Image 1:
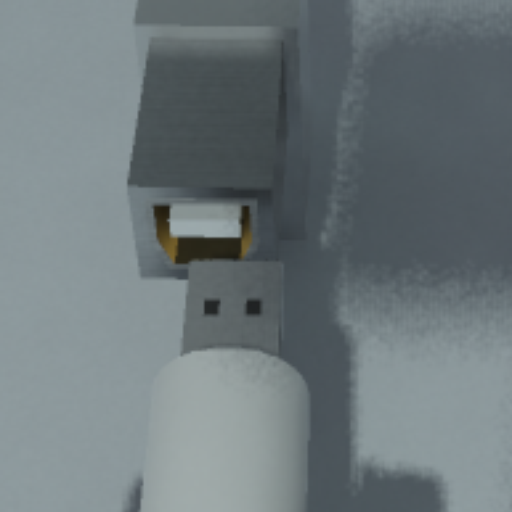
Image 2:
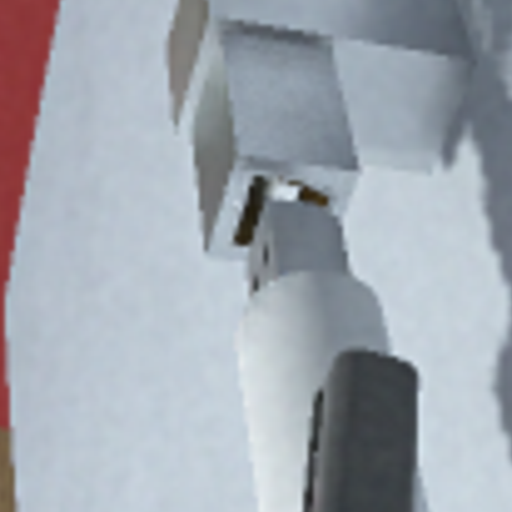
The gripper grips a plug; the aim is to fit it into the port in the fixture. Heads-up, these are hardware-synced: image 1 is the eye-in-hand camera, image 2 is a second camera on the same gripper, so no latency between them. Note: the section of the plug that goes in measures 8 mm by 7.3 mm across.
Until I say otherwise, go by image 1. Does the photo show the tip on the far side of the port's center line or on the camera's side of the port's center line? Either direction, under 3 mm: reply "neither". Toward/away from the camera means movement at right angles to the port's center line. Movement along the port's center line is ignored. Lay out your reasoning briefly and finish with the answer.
Image 1: tip at (238, 286), port at (204, 234)
Image 2: tip at (293, 234), port at (281, 215)
Let g be the gap along the axis, d the offset away from image 1's camera, and s the offset to the right in image 1
s ≈ 3.5 mm
In image 1 it looks 4.2 mm out along the axis: 0.73 g + 0.69 d - 0.01 s = 4.2
In image 2 it looks 0.7 mm across the axis (right is positive): 0.86 d + 0.5 s = 0.7
Solving: g = 7.0 mm, d = -1.2 mm
Answer: neither
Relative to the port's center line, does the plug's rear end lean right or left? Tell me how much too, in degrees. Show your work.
Tip at (238, 286)
20 mm back along its center line: (226, 469)
If it were straight, that would be at (221, 470)
The difference has a component of 4.6 px right
At about 12.45 px/mm, that's 4.6 / 12.45 = 0.4 mm
Its rear end leans asin(0.4 / 20) = 1° that way, so its tip points left
Answer: right, 1°
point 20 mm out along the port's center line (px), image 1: (184, 407)
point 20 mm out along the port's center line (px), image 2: (307, 364)
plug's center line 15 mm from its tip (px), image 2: (313, 347)
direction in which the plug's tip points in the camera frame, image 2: [-0.19, -0.64, 0.74]
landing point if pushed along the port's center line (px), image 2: (284, 185)
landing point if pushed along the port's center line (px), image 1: (243, 230)
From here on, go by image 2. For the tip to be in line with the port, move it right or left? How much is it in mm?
left, 0.8 mm
